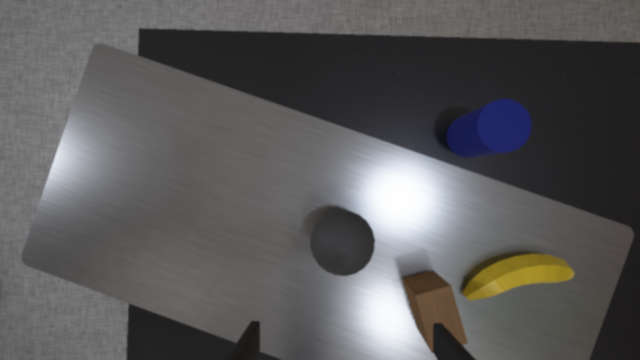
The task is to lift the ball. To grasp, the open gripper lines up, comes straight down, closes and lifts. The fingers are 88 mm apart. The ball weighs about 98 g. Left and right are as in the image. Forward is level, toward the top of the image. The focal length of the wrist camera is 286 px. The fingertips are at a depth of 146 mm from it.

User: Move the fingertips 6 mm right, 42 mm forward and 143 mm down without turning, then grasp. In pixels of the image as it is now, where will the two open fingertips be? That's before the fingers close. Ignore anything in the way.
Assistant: (298, 217) and (386, 217)

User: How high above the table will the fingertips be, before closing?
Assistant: 48 mm

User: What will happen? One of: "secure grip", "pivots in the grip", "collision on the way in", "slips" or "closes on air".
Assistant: slips

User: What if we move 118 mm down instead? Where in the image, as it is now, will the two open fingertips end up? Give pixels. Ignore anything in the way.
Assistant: (289, 266) and (385, 267)

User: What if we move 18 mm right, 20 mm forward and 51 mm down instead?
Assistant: (303, 267) and (432, 268)

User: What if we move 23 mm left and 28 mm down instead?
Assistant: (232, 311) and (377, 312)
